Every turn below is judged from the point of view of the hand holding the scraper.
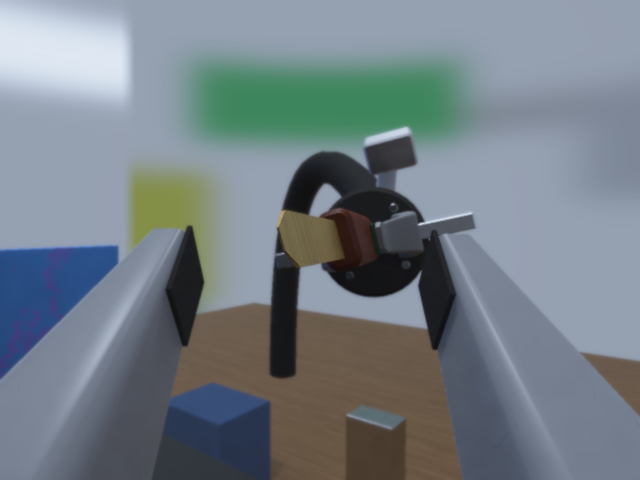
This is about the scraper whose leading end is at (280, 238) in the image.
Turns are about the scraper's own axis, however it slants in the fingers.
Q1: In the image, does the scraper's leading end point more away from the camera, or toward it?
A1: toward

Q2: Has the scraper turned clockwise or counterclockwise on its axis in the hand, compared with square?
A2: clockwise
